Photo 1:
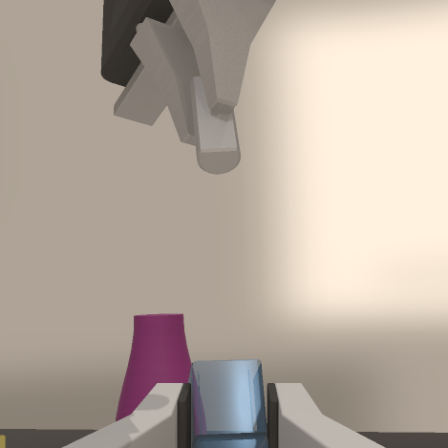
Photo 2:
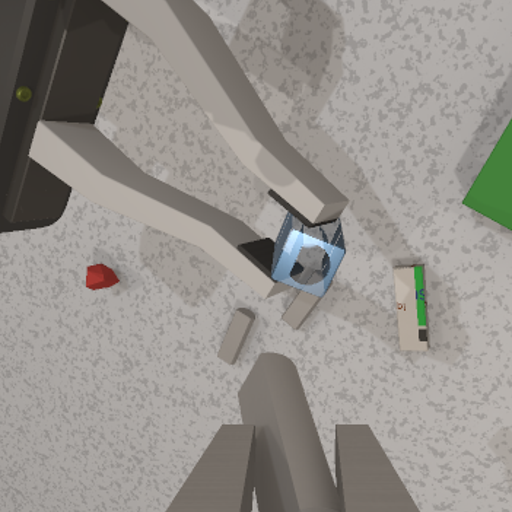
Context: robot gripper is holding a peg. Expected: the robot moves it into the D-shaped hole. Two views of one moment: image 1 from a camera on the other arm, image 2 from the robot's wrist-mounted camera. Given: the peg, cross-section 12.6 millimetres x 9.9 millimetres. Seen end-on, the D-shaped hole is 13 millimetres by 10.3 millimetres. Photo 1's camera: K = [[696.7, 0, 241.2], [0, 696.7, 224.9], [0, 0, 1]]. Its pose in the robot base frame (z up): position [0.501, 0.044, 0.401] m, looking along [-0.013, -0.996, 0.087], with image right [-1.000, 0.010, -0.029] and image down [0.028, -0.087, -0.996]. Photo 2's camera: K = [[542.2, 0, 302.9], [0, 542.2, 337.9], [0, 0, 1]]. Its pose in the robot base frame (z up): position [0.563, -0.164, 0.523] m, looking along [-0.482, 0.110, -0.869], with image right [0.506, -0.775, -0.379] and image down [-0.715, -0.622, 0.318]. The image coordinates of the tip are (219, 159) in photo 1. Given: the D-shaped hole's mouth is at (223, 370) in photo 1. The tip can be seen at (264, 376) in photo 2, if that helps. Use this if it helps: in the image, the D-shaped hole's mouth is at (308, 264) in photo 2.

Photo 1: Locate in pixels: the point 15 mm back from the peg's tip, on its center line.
(215, 126)
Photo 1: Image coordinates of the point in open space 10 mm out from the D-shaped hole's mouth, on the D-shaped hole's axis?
(221, 333)
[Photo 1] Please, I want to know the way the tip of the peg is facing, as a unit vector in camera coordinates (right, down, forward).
[0.10, 0.73, -0.68]
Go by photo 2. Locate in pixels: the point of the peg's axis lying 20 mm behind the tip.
(284, 453)
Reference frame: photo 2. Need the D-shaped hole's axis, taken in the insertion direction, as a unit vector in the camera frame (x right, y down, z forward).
[0.00, -0.52, 0.86]
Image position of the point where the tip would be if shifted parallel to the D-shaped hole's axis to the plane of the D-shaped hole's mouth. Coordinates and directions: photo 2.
(277, 257)
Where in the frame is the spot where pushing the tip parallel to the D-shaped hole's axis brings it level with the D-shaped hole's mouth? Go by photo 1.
(232, 358)
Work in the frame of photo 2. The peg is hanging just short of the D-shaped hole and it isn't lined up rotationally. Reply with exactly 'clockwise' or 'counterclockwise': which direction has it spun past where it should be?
clockwise
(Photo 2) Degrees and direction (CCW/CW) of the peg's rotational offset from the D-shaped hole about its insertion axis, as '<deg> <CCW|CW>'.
5 CW
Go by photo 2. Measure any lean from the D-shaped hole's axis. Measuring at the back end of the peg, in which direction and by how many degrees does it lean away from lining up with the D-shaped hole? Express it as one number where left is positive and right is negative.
-13°
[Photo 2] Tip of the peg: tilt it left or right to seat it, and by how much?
Right by 13°
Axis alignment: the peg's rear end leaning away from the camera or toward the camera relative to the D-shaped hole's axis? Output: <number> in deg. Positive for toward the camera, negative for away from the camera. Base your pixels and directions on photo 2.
-5
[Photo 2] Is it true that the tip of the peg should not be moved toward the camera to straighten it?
Yes
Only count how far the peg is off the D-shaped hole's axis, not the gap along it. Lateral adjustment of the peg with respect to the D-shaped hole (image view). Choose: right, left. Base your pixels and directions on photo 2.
Right
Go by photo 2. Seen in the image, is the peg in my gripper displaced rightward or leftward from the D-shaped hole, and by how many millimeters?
Leftward, 8.9 mm
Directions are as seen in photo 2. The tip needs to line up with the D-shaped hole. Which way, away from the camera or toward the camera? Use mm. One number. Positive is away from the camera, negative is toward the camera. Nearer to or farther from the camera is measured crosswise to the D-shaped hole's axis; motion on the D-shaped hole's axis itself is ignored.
+1.9
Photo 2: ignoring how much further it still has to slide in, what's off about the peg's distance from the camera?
it's too close
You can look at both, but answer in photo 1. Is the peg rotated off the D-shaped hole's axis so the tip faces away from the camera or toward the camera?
toward
